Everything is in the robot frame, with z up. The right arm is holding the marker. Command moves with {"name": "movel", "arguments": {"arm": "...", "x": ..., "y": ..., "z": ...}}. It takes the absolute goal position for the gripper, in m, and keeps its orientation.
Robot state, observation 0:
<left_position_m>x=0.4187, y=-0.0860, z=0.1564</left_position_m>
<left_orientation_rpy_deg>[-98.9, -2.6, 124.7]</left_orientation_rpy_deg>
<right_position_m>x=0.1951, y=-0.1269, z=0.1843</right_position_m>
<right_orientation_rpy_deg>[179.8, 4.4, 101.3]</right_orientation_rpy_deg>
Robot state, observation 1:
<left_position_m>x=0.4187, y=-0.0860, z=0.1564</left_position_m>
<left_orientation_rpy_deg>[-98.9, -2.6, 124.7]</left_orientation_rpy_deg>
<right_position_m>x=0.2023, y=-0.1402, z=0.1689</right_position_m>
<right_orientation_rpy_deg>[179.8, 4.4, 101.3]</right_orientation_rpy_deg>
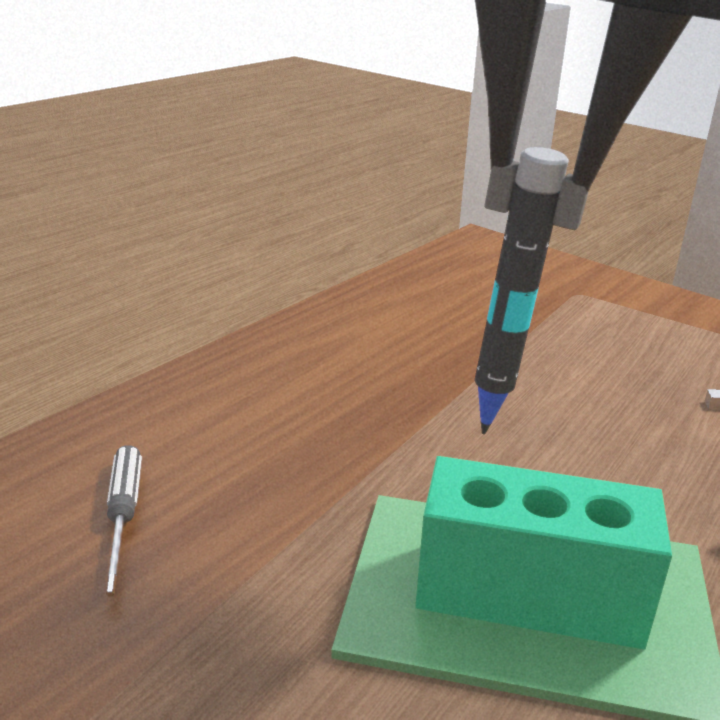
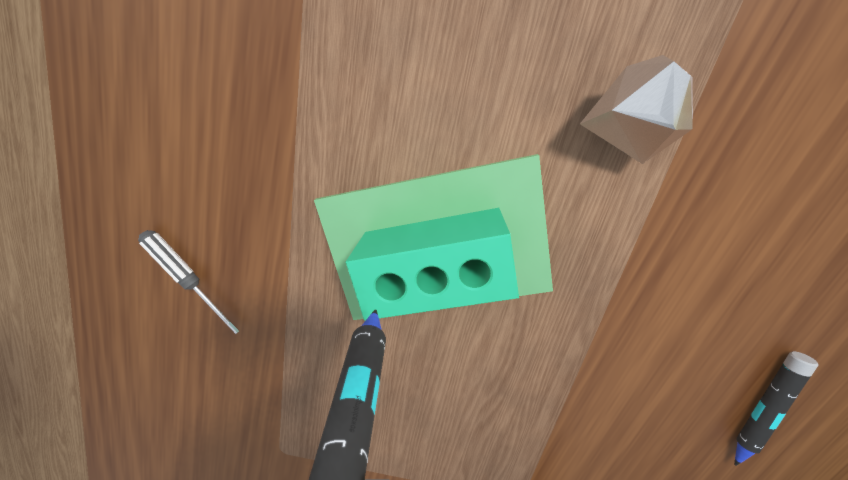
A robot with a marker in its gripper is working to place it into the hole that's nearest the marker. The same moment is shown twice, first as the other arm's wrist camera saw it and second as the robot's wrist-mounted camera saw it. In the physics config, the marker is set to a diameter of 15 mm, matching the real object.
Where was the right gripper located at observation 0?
x=0.1951, y=-0.1269, z=0.1843
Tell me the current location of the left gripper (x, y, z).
x=0.4187, y=-0.0860, z=0.1564
